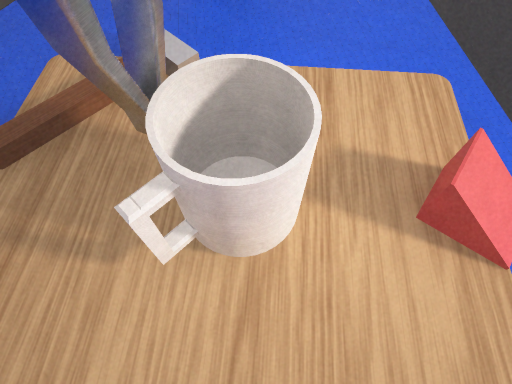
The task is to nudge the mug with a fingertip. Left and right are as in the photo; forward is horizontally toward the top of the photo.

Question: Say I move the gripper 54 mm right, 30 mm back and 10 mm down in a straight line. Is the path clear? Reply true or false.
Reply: false
